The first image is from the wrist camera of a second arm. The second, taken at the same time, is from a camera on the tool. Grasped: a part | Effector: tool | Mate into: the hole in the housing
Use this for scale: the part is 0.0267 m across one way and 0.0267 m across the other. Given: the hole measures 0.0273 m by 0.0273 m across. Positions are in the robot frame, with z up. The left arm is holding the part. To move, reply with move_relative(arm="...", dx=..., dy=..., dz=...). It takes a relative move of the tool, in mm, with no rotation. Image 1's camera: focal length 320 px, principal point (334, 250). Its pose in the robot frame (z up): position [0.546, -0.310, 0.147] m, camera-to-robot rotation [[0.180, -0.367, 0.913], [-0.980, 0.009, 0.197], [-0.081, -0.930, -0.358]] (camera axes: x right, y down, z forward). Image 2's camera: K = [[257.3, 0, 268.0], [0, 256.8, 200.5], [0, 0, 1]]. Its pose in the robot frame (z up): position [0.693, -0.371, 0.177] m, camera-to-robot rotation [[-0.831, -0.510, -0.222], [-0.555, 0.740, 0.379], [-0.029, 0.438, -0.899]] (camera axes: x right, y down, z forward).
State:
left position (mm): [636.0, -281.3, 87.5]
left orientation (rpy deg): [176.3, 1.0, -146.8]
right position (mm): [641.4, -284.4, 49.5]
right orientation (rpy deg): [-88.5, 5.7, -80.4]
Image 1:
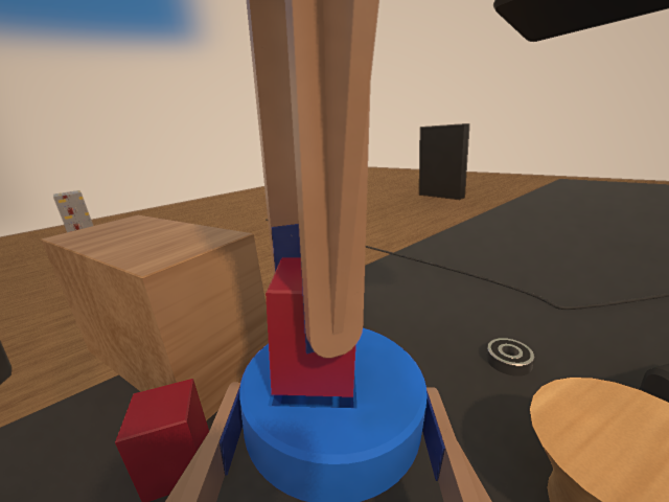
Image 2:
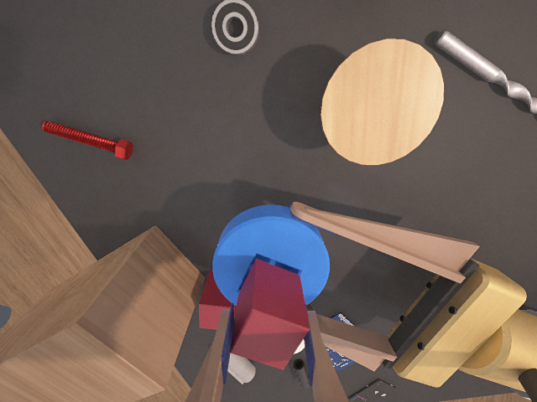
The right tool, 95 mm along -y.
move_relative(arm="right", dx=0.0, dy=-95.0, dz=0.0)
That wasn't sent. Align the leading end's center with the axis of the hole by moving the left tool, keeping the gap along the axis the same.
move_relative(arm="left", dx=0.0, dy=-0.2, dz=0.0)
